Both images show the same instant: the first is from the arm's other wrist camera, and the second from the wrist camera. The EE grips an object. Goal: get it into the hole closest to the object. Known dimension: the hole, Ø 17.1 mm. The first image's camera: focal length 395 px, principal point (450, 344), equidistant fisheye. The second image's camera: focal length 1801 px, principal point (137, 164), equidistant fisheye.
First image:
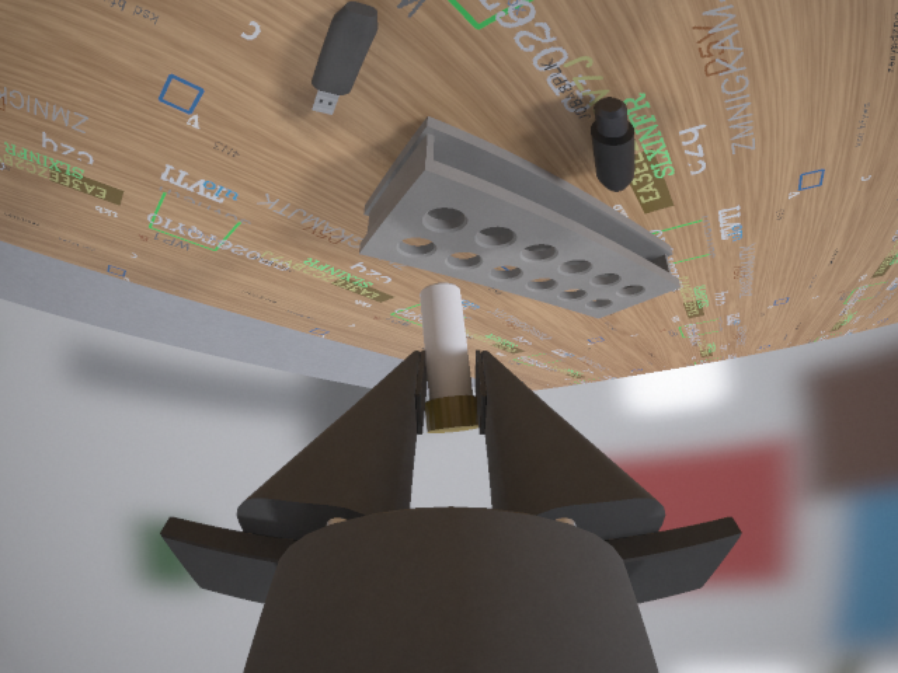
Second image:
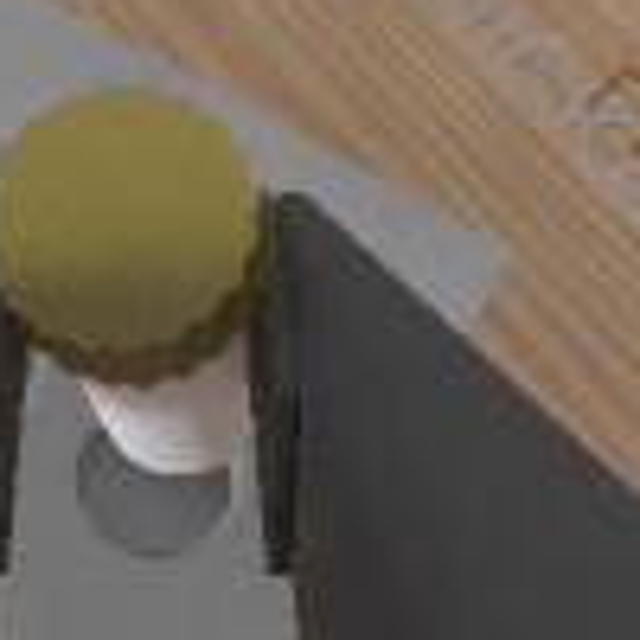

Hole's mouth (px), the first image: (444, 220)
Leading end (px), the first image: (439, 290)
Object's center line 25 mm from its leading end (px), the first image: (446, 351)
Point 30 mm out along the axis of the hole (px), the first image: (444, 284)
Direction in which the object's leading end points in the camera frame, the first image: [-0.11, -0.95, 0.30]
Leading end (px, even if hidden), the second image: (182, 397)
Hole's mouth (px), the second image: (159, 476)
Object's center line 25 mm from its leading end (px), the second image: (157, 328)
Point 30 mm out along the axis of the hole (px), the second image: (162, 412)
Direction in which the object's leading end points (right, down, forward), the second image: [0.11, 0.36, 0.93]
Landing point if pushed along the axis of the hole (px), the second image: (175, 468)
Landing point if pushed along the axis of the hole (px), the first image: (440, 222)
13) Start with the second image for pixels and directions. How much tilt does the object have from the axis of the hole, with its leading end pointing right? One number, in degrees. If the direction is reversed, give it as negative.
6
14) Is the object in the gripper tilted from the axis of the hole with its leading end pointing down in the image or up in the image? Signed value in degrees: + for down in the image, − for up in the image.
-1
